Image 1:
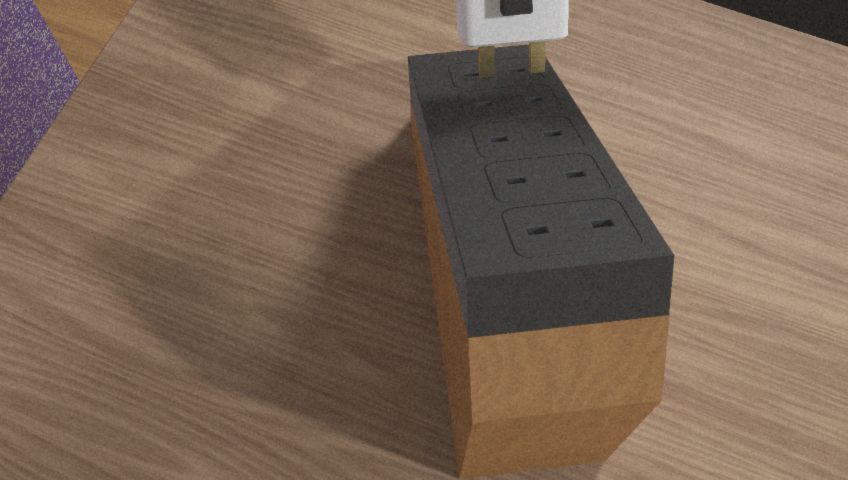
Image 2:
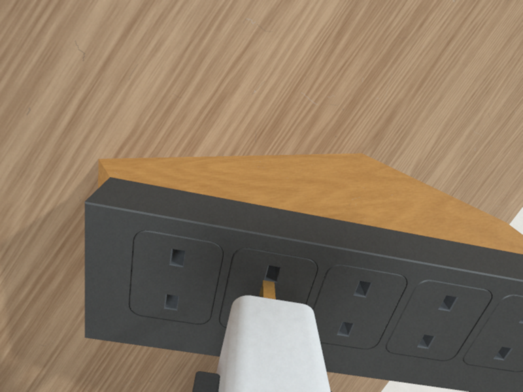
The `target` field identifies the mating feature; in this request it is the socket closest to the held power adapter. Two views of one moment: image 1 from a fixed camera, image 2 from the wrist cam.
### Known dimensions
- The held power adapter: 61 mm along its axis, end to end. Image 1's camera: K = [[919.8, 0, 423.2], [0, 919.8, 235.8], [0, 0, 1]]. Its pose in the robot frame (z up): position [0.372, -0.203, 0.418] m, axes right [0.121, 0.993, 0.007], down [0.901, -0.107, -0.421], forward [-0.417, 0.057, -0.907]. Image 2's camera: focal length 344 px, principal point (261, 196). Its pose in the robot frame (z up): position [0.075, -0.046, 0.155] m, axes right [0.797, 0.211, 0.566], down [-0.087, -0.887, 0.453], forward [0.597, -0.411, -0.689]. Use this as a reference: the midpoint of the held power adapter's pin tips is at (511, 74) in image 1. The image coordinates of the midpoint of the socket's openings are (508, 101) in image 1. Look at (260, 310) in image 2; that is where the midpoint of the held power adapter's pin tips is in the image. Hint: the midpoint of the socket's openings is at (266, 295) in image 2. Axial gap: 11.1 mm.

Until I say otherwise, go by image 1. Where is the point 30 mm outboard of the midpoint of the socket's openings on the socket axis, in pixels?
(507, 34)
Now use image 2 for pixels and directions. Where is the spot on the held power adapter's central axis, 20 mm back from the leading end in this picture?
(261, 356)
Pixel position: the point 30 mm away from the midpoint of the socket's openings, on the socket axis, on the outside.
(269, 359)
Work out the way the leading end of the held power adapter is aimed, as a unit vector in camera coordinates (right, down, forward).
[-0.02, -0.42, 0.91]
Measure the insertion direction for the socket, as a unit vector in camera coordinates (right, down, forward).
[-0.01, -0.42, 0.91]
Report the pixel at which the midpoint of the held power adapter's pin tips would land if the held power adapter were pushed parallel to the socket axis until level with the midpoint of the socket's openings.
(259, 290)
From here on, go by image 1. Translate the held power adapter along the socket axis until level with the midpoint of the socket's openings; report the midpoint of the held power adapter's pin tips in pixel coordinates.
(512, 98)
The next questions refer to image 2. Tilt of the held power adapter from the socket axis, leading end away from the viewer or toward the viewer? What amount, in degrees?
0.4 deg away
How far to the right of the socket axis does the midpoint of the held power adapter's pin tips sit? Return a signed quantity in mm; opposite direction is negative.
-3
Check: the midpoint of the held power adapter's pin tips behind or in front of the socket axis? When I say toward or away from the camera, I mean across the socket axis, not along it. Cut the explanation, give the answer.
In front
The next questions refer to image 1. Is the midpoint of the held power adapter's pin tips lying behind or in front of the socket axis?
Behind
